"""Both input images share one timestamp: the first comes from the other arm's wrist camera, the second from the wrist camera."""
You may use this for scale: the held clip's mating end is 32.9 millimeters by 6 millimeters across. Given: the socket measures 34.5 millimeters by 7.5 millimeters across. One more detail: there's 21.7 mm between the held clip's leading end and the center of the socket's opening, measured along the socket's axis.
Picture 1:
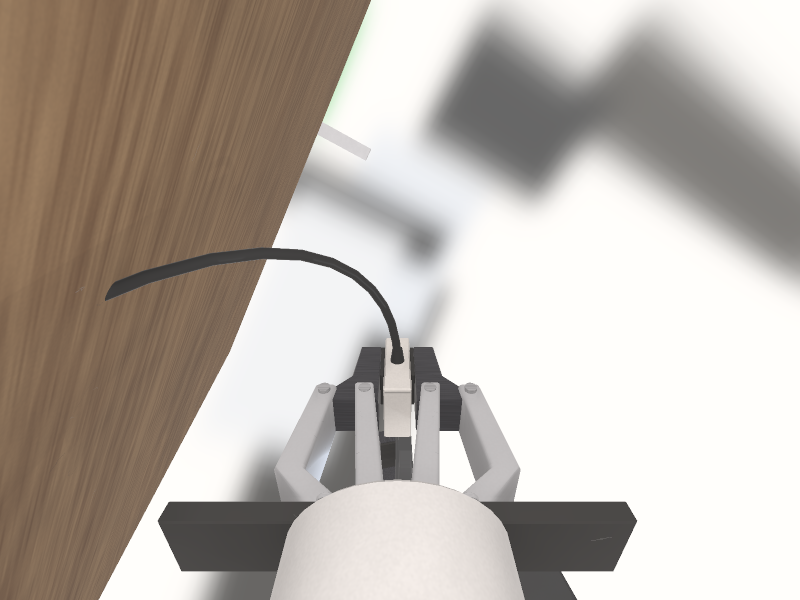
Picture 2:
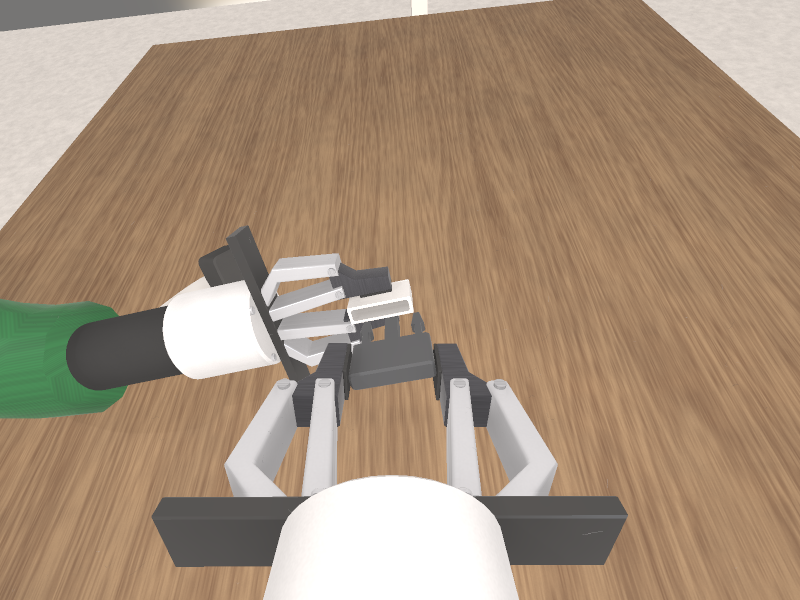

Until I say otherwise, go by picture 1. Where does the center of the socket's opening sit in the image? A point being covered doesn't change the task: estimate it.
(397, 405)

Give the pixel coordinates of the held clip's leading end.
(404, 427)

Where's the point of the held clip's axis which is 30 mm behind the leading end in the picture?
(404, 468)

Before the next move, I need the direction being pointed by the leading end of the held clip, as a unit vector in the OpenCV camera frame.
[0.00, -0.90, -0.44]

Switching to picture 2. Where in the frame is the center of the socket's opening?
(380, 310)

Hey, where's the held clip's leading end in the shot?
(392, 321)

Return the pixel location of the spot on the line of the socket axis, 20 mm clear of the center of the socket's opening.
(379, 328)

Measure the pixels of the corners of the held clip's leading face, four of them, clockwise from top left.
(363, 321), (419, 311), (421, 321), (366, 331)

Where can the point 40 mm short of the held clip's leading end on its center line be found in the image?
(392, 369)

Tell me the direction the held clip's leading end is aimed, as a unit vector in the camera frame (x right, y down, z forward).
[-0.01, -0.46, 0.89]

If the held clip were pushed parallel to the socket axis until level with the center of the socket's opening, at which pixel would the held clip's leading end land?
(392, 302)

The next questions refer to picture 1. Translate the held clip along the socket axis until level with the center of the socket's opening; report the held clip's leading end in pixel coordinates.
(404, 393)

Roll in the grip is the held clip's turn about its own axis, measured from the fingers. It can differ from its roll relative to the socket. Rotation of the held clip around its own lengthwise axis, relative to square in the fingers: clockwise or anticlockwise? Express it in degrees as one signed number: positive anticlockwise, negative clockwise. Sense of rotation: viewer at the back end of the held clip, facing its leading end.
+12.3

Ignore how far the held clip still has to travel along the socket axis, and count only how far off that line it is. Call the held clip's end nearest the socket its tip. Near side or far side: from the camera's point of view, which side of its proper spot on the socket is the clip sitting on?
Far side

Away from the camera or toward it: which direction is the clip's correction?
Toward the camera.
